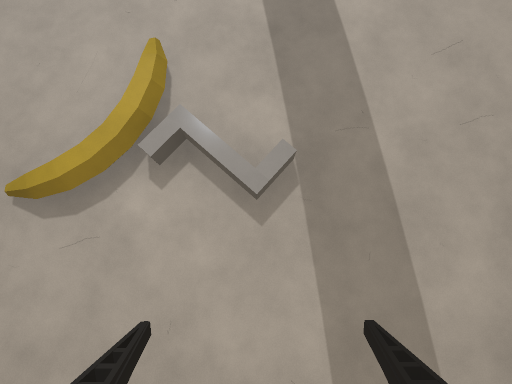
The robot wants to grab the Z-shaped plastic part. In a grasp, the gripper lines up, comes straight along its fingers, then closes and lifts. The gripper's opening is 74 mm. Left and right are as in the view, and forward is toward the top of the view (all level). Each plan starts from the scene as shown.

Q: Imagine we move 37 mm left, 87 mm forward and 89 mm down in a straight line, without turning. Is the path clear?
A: Yes

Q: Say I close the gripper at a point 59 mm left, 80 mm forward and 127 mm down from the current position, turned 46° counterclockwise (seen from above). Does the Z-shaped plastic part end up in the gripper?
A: No

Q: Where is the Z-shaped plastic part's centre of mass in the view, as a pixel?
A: (218, 152)

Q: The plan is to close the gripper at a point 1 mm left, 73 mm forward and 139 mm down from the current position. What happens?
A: A finger catches its edge, and pushes it aside.

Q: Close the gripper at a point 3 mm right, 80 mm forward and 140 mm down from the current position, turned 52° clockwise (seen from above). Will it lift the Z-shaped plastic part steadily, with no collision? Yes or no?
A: No

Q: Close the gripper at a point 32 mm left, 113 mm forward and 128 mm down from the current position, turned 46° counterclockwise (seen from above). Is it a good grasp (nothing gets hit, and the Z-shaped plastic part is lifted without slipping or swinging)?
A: Yes.
